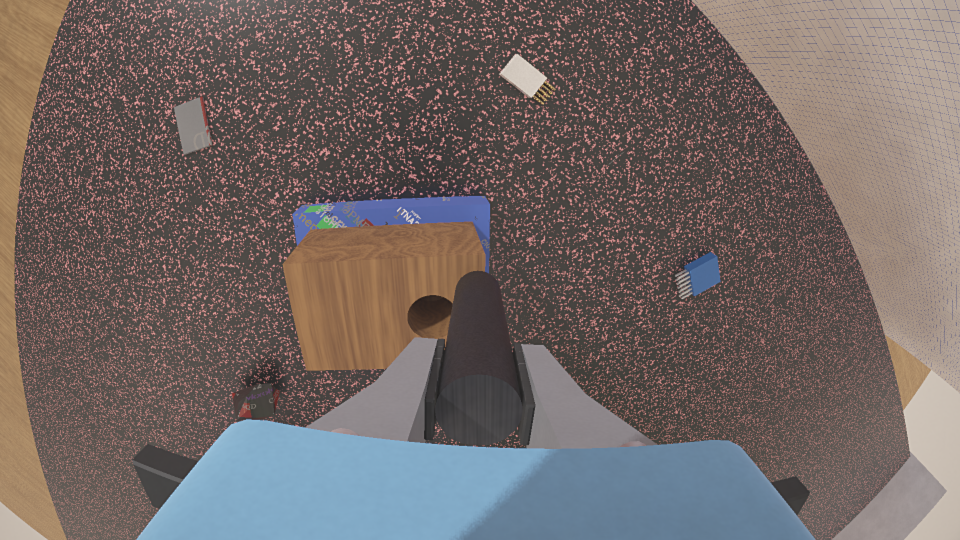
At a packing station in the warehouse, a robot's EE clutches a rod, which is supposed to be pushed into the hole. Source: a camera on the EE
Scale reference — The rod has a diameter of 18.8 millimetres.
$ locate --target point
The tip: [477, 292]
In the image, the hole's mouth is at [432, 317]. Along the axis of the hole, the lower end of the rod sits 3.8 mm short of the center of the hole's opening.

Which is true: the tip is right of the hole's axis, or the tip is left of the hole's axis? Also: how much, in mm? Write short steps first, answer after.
Tip at [477, 292], hole at [432, 317]
Gap along the axis ≈ 3.8 mm
Pushed straight in, it lands at [476, 288]
Its miss has a component of 48.1 px right
Scale that way ≈ 2.36 px/mm
Offset = 48.1 / 2.36 = 20.4 mm
Answer: Right, 20.4 mm
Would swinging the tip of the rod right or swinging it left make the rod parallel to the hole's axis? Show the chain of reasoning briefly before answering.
Tip at [477, 292]
50 mm back along its center line: [478, 343]
If it were straight, that would be at [497, 365]
The difference has a component of 16.7 px left
At about 3.33 px/mm, that's 16.7 / 3.33 = 5.0 mm
Its back end leans asin(5.0 / 50) = 6° that way, so its tip points right
Answer: Left
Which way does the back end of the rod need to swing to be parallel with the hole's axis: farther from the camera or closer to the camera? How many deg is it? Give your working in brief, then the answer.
Tip at [477, 292]
50 mm back along its center line: [478, 343]
If it were straight, that would be at [497, 365]
The difference has a component of 23.5 px closer to the camera
At about 2.68 px/mm, that's 23.5 / 2.68 = 8.8 mm
Its back end leans asin(8.8 / 50) = 10° that way, so its tip points farther from the camera
Answer: Farther, 10 deg
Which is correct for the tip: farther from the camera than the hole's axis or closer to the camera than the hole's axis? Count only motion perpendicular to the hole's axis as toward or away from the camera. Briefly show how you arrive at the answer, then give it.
Tip at [477, 292], hole at [432, 317]
Gap along the axis ≈ 3.8 mm
Pushed straight in, it lands at [476, 288]
Its miss has a component of 22.0 px closer to the camera
Scale that way ≈ 2.08 px/mm
Offset = 22.0 / 2.08 = 10.6 mm
Answer: Closer
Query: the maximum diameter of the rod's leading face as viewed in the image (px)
46 px
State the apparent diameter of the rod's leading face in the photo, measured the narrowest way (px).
43 px
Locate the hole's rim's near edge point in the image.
[428, 295]
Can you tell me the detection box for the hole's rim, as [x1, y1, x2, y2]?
[407, 295, 457, 338]
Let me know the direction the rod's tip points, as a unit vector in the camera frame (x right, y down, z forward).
[-0.01, -0.24, 0.97]
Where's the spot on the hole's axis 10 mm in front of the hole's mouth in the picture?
[433, 329]
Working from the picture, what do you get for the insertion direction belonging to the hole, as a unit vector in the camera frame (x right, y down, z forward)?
[-0.13, -0.40, 0.91]
